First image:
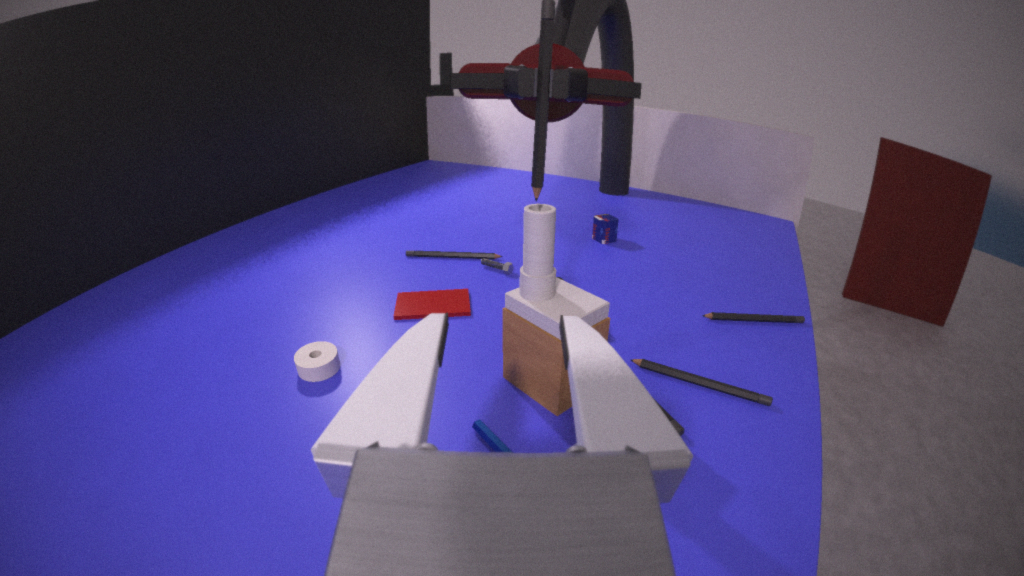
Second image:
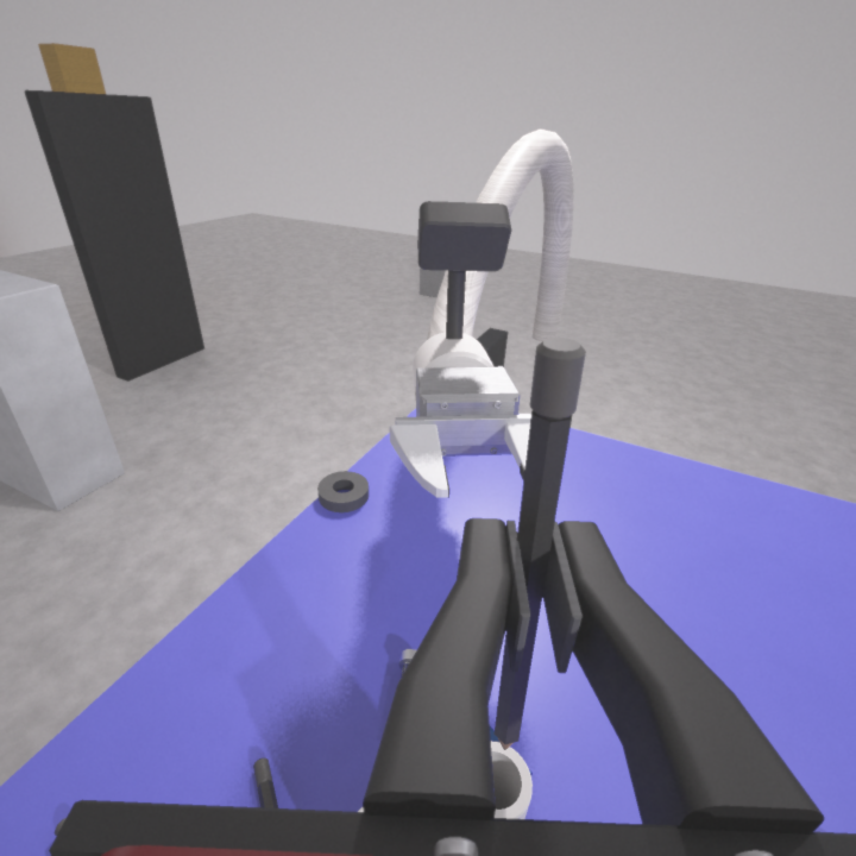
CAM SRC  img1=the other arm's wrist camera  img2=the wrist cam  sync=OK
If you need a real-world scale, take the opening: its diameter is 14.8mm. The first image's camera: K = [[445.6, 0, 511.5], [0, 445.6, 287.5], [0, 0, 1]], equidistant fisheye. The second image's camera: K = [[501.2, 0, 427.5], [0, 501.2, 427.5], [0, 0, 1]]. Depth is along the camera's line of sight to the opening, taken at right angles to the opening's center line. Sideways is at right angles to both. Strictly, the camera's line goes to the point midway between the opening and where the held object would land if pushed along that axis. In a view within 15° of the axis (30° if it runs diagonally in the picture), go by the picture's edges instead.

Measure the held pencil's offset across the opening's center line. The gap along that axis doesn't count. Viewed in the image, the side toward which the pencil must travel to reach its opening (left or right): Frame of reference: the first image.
Right
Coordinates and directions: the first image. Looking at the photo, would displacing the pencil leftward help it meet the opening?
No
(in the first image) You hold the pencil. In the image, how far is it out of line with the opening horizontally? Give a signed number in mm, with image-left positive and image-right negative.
+3 mm
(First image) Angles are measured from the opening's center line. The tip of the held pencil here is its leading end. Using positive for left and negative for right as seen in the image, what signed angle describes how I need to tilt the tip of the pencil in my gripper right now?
-2°
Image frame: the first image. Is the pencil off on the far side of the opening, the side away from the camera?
No
